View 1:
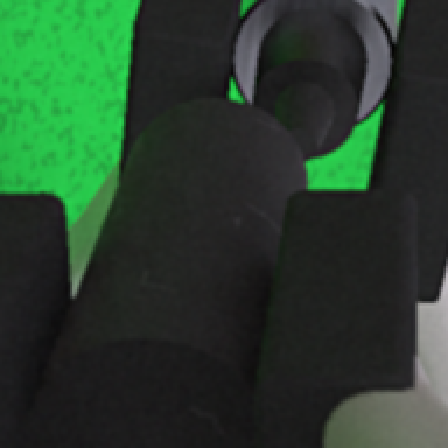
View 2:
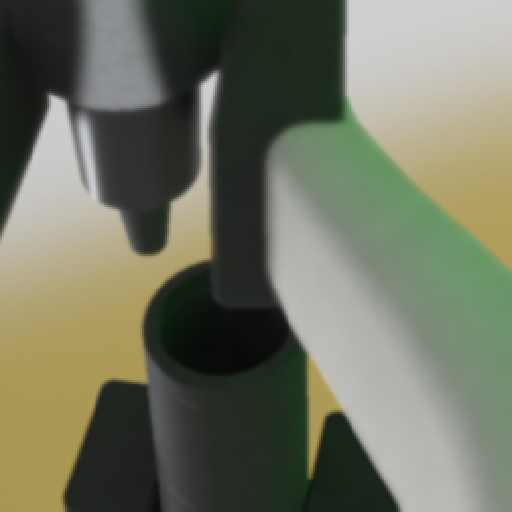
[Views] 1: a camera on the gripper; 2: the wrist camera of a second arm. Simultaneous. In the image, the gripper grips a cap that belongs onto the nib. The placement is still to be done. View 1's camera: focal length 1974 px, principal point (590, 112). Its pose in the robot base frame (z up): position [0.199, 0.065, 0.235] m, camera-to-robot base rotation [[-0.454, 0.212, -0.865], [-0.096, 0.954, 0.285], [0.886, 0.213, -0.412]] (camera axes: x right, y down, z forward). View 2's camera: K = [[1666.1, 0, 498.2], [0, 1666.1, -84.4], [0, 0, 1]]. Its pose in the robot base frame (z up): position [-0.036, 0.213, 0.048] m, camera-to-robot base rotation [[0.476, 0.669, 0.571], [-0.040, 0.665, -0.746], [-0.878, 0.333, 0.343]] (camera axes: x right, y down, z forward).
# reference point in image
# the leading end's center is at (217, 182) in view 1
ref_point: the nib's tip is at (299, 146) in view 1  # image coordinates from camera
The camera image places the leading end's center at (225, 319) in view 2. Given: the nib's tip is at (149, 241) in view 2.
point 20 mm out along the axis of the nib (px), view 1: (285, 230)
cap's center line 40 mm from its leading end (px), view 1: (161, 398)
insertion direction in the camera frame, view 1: [-0.08, -0.33, 0.94]
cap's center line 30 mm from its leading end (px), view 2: (236, 493)
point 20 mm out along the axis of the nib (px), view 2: (162, 373)
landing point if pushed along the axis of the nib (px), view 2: (220, 241)
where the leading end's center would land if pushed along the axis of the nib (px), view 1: (229, 136)

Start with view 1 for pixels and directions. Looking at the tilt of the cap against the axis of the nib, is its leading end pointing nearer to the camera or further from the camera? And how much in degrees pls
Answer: 0°

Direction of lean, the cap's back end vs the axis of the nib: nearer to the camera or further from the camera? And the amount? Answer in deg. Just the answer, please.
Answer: 0°

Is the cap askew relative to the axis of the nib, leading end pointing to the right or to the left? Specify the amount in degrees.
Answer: 0°

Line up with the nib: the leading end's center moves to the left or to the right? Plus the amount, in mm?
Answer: right, 6.3 mm

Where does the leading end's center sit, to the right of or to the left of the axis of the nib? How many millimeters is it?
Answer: left, 6.3 mm
